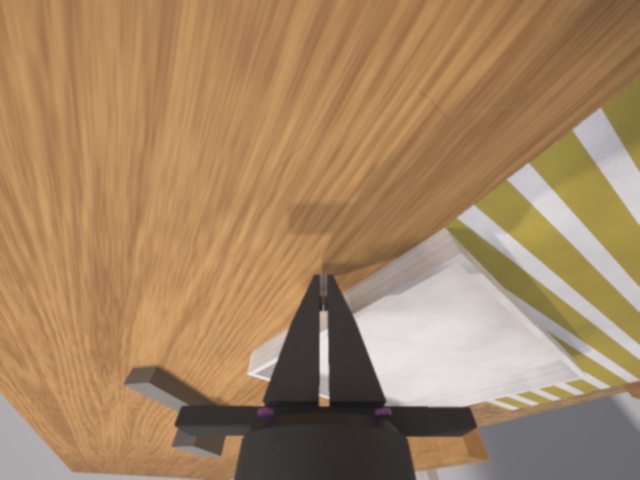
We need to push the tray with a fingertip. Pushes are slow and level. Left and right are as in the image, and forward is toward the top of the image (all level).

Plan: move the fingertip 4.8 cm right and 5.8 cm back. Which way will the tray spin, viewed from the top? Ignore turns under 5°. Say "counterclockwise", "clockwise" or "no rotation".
no rotation

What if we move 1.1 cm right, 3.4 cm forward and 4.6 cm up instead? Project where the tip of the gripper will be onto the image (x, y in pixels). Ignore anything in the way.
(360, 327)

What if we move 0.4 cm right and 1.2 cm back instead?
(329, 295)

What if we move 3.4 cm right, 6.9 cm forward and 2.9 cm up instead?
(449, 202)
